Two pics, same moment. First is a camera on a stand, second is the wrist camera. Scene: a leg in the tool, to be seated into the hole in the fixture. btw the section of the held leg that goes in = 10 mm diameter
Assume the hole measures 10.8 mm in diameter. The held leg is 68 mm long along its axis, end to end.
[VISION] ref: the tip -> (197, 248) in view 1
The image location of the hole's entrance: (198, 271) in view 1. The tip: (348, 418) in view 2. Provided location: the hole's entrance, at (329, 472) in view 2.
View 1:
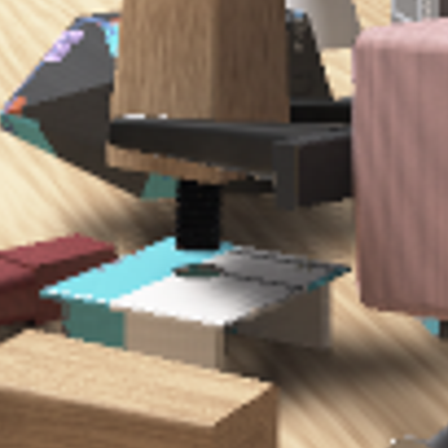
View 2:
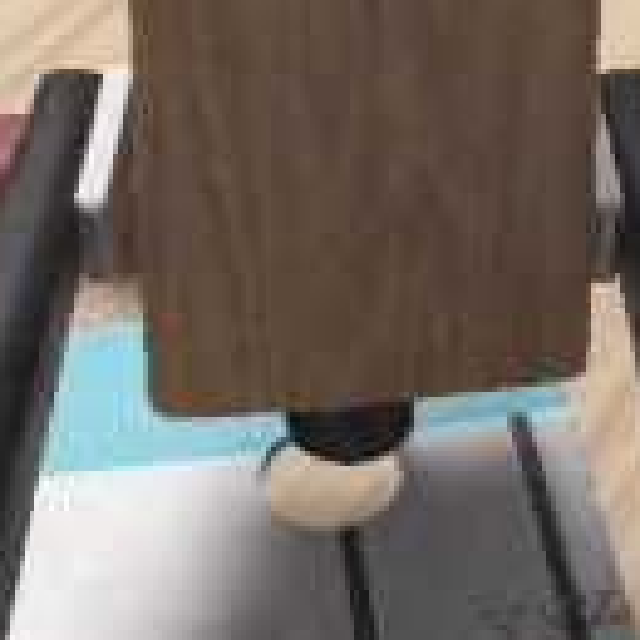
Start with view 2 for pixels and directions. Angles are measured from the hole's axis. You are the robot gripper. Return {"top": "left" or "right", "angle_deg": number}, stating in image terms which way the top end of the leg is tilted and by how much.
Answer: {"top": "right", "angle_deg": 4.1}

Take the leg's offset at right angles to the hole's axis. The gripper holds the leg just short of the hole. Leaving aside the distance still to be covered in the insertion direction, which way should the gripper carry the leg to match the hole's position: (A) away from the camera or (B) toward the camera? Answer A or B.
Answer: B

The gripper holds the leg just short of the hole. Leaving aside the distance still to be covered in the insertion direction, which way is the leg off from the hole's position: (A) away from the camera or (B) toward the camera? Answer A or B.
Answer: A

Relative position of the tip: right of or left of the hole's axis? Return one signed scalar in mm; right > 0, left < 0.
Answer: 2.0

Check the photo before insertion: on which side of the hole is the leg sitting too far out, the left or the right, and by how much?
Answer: The right, 2.0 mm

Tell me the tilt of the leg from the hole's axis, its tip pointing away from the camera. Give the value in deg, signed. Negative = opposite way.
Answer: 0.5

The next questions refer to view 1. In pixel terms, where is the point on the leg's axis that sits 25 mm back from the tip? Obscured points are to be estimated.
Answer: (200, 127)

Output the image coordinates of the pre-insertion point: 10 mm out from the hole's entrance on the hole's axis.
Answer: (197, 223)

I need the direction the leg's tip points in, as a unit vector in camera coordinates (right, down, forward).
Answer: [-0.06, 0.98, 0.19]

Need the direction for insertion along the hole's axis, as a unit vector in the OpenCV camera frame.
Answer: [-0.02, 0.97, 0.25]

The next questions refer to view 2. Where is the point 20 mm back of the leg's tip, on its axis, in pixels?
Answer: (346, 224)

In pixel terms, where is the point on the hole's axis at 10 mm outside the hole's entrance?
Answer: (317, 387)

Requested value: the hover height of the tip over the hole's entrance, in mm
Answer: 4.2

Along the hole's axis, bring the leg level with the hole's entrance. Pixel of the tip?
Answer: (353, 452)

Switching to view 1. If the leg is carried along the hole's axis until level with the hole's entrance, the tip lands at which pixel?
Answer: (197, 267)

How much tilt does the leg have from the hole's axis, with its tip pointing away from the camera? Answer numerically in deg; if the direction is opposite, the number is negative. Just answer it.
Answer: -3.0

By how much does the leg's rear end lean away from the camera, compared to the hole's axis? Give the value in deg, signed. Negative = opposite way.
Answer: 3.0

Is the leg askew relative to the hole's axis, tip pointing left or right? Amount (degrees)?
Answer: 2.9 degrees left

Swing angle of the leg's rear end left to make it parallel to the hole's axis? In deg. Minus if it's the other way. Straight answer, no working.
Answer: 2.9
